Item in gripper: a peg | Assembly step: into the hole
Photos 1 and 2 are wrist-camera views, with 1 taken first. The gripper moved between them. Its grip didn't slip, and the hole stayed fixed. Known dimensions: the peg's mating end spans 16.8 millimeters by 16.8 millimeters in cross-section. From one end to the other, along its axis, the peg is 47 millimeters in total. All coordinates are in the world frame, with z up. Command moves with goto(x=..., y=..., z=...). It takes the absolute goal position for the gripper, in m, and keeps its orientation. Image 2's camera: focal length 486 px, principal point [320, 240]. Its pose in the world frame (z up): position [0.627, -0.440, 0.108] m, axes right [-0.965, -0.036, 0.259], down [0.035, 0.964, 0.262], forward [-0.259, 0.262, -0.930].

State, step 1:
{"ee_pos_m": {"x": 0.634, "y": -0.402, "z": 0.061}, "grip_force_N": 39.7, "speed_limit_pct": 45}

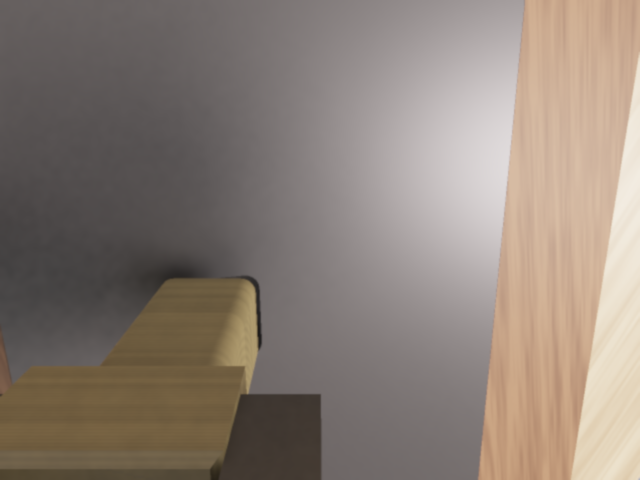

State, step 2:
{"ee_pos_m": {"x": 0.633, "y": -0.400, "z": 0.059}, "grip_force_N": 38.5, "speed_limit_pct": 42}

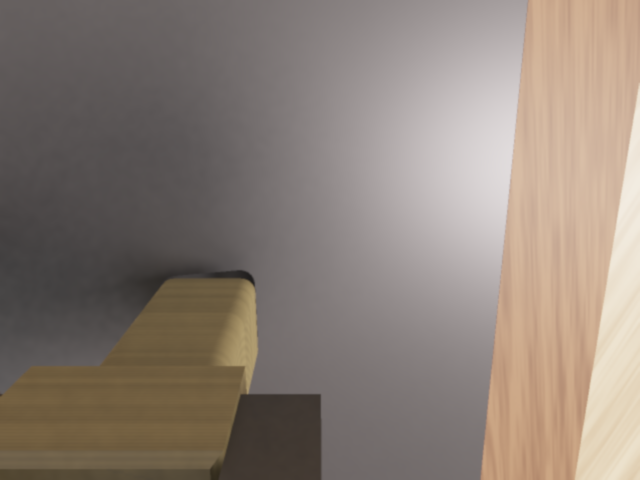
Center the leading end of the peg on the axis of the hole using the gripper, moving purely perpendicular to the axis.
goto(x=0.633, y=-0.399, z=0.059)
